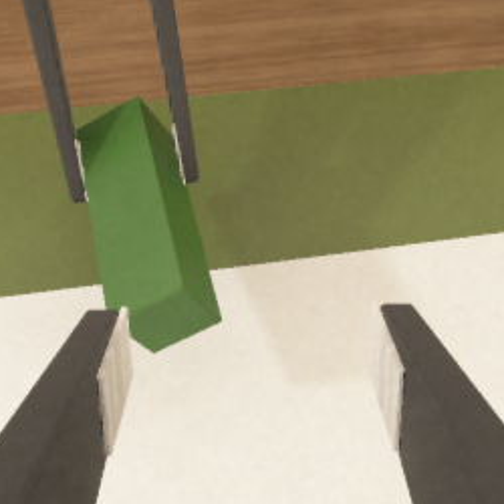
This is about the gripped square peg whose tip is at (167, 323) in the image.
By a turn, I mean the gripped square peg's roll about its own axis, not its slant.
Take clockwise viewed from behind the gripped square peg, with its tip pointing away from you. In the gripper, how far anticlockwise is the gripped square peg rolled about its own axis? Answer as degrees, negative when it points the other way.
-24

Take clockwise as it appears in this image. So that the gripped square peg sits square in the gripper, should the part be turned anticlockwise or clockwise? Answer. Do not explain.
Clockwise

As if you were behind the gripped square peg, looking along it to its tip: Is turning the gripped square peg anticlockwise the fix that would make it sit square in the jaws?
Yes

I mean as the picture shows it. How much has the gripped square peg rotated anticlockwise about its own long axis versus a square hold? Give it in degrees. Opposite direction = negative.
24
